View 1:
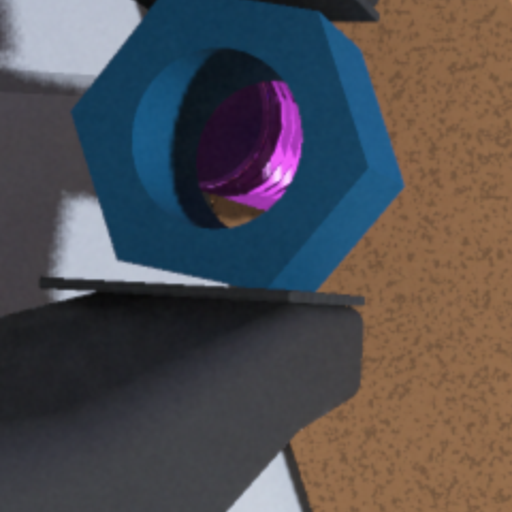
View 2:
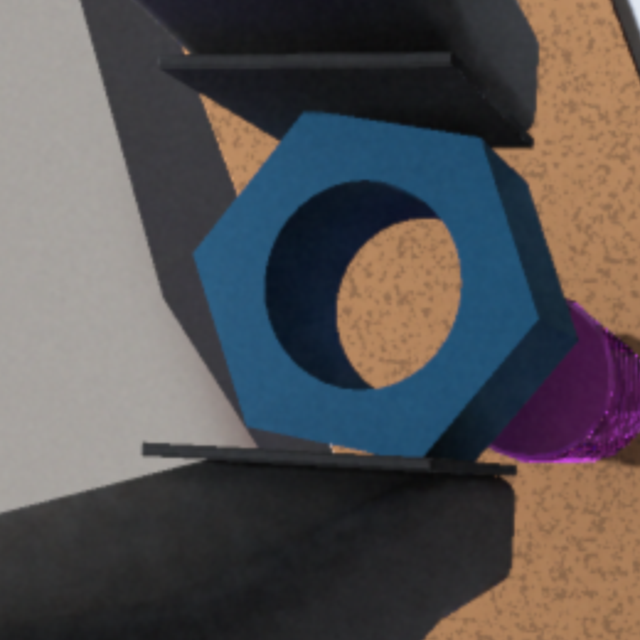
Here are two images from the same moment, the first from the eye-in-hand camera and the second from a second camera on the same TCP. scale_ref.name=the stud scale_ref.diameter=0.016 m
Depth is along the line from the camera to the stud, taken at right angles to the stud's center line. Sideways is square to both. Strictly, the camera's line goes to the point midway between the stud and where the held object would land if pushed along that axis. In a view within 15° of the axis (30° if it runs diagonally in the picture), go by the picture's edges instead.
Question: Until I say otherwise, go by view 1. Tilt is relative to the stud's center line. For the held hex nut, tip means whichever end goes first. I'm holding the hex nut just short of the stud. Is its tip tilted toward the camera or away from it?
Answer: Away from the camera.
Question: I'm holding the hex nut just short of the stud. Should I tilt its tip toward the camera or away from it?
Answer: Toward the camera.
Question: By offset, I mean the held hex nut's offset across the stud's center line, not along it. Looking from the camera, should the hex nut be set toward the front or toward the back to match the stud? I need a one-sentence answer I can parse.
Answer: It should be set toward the back.
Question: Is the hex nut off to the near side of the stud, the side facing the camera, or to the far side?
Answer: near
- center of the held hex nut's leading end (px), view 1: (270, 161)
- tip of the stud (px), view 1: (201, 115)
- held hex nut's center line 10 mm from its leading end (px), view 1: (231, 145)
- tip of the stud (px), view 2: (530, 375)
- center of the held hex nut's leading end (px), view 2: (422, 311)
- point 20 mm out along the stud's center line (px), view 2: (478, 357)
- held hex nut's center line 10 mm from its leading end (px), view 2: (379, 292)
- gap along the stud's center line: 2 mm
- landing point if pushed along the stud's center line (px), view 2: (429, 314)
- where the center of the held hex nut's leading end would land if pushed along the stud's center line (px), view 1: (280, 164)
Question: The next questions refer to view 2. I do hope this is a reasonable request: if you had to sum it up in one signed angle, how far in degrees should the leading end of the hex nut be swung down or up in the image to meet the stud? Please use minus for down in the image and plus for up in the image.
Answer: +2°
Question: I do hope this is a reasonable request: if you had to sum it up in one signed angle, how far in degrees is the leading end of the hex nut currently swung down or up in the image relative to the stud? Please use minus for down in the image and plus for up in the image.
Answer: -2°
